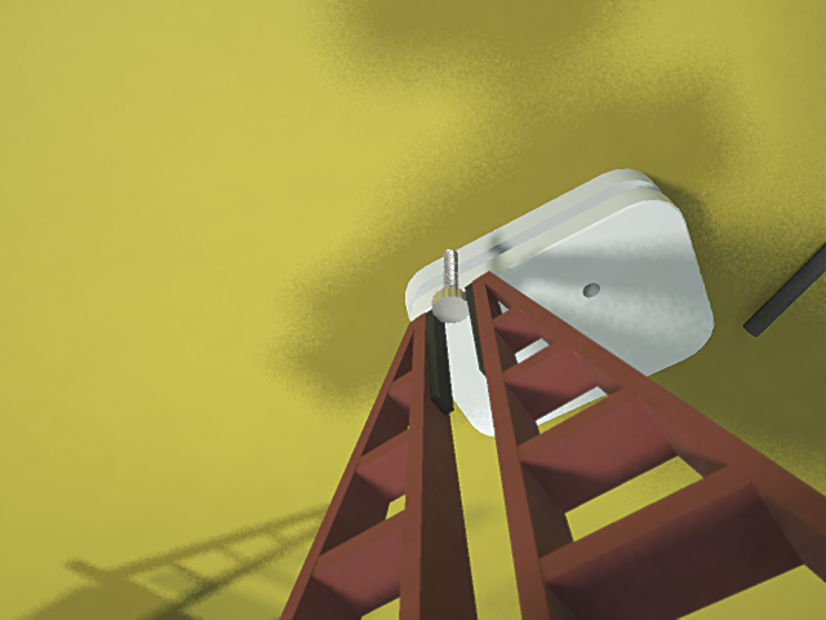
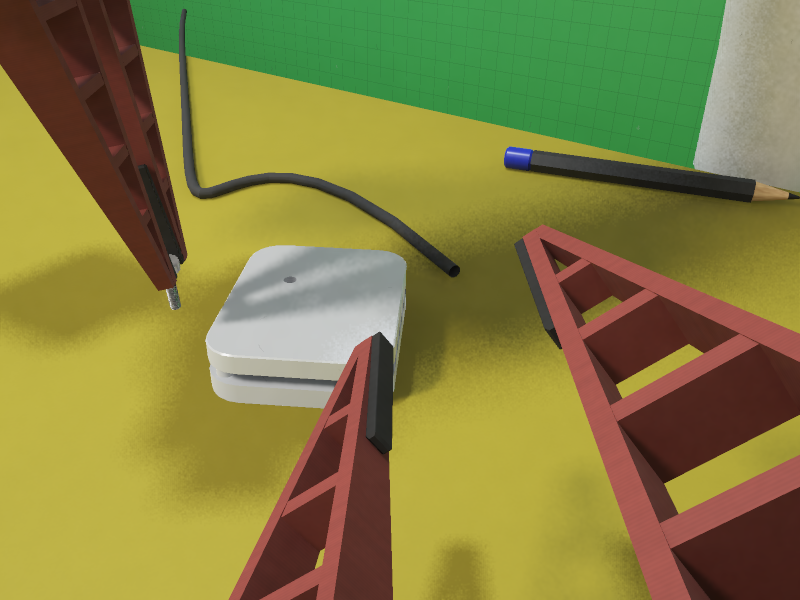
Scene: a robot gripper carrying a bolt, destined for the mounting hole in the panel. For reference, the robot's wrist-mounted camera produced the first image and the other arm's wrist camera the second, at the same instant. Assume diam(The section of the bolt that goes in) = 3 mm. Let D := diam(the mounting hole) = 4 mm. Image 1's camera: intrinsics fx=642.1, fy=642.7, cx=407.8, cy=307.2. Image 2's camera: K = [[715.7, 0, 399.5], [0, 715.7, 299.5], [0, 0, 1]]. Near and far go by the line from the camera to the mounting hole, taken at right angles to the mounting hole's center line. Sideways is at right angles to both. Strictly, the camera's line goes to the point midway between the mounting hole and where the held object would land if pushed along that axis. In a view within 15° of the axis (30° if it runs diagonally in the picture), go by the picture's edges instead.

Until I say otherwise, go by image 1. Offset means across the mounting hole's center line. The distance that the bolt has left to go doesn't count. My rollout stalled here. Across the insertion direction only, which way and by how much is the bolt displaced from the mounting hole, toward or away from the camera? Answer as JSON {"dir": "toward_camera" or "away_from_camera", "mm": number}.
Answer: {"dir": "toward_camera", "mm": 27}
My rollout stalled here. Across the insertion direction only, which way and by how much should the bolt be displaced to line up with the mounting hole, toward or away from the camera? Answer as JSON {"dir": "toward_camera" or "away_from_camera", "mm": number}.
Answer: {"dir": "away_from_camera", "mm": 27}
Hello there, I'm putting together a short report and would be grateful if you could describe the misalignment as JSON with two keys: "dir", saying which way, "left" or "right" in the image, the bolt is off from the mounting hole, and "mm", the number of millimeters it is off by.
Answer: {"dir": "left", "mm": 23}
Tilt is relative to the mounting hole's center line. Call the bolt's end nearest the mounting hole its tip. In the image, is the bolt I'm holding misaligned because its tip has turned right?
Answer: Yes
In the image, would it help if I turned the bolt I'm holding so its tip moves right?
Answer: No
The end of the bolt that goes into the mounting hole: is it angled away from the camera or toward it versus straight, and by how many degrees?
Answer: Toward the camera, 2.4°
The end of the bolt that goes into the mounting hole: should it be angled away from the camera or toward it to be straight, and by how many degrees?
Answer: Away from the camera, 2.4°
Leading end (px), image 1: (450, 254)
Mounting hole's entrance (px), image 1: (591, 290)
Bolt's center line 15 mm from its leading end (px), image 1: (451, 305)
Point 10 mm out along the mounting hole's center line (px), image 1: (607, 317)
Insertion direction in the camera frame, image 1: [-0.12, -0.60, 0.79]
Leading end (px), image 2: (175, 306)
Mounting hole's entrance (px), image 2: (290, 279)
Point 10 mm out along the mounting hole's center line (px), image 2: (288, 250)
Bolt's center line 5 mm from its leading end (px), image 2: (172, 293)
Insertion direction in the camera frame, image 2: [-0.02, 0.86, 0.51]
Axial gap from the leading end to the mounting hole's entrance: 2 mm
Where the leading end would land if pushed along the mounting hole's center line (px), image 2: (176, 313)
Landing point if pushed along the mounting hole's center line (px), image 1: (449, 248)
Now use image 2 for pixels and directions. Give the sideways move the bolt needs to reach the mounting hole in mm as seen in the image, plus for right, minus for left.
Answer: +33 mm
